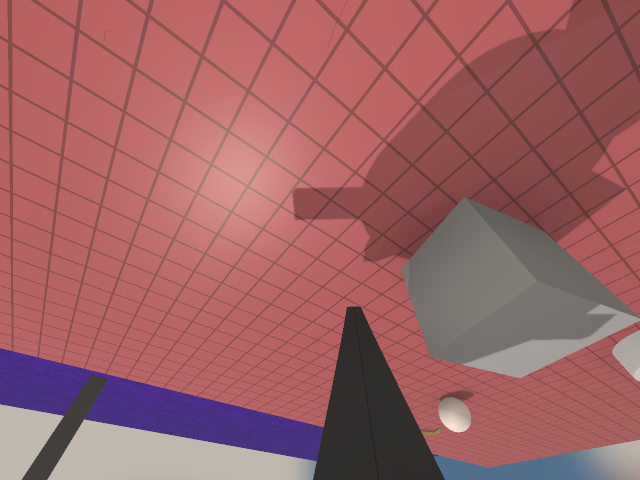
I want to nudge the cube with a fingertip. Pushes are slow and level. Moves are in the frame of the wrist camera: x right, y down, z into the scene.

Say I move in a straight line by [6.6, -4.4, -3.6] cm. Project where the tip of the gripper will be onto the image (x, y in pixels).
[542, 220]

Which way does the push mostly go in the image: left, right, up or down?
right

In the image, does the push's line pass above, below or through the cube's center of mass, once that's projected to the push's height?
Above it

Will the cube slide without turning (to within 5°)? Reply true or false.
false

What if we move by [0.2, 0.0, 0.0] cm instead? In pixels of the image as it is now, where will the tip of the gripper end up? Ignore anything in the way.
[355, 312]

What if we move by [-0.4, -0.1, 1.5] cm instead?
[342, 302]

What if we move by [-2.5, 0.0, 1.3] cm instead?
[305, 305]

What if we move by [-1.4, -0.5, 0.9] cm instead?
[325, 298]
